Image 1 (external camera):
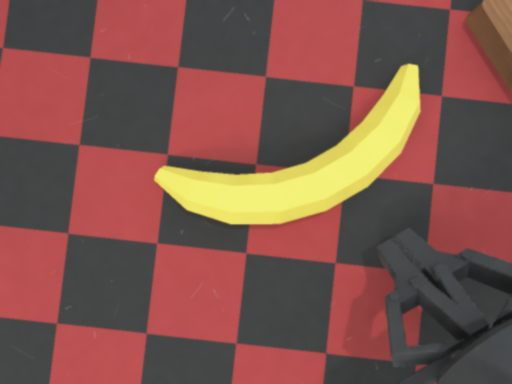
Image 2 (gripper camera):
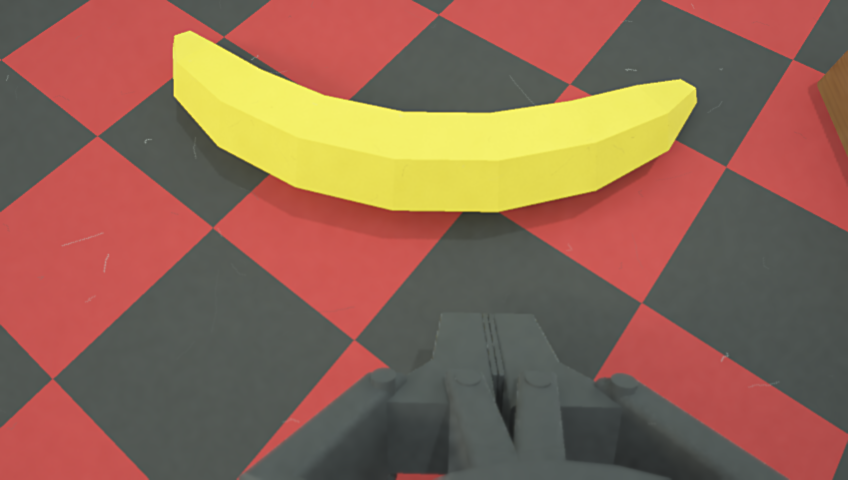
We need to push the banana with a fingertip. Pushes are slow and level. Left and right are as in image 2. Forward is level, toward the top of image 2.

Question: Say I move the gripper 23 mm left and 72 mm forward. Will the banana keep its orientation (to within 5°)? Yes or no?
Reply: Yes

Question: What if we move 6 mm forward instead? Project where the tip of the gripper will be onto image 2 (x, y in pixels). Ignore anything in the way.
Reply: (484, 316)

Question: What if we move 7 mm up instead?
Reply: (488, 335)

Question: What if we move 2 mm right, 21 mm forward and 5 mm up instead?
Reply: (491, 253)

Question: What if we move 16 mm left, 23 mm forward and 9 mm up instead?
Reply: (419, 241)

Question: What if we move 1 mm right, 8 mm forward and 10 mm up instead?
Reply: (493, 295)

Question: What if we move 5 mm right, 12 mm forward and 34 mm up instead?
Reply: (524, 234)
